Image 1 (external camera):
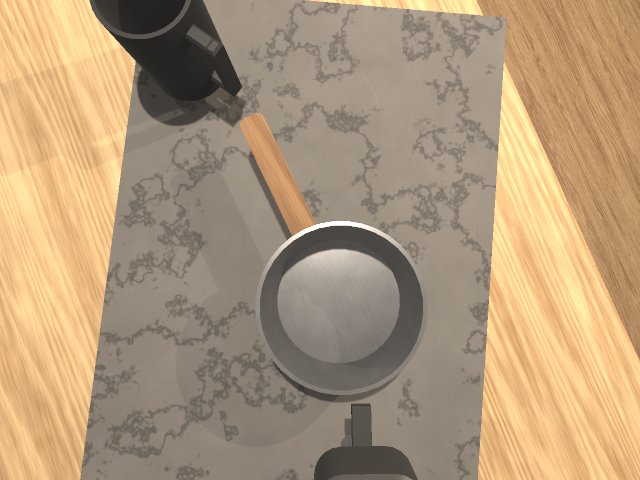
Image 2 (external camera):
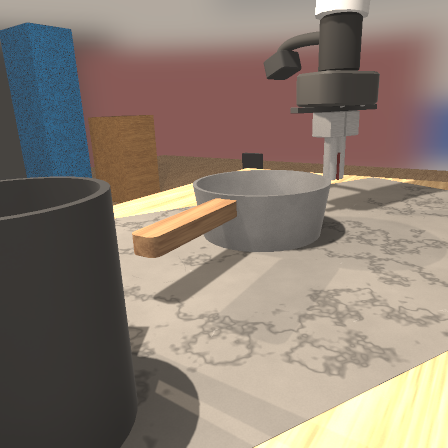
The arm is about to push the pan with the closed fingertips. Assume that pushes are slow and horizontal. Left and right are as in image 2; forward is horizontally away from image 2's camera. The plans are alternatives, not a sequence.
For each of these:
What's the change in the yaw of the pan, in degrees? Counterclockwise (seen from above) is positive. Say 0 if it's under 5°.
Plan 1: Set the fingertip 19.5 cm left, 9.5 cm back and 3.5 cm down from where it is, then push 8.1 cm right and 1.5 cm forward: 0
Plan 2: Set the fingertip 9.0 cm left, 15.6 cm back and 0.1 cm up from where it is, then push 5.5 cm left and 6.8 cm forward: -38
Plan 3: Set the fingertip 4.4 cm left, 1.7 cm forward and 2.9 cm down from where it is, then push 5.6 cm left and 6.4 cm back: 16
